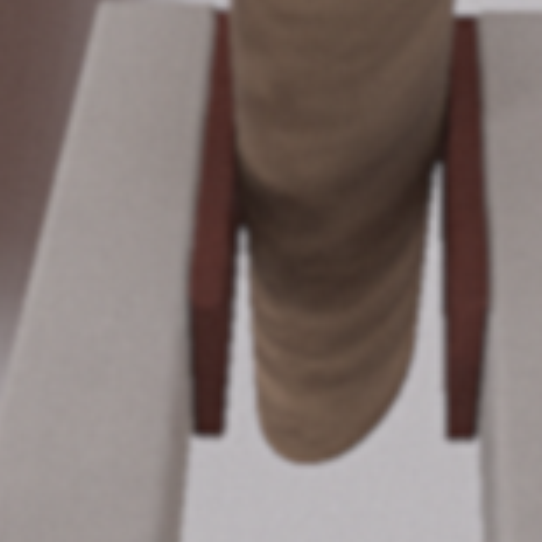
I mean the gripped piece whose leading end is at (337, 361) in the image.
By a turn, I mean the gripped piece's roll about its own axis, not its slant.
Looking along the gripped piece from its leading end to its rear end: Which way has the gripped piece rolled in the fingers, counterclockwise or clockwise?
counterclockwise
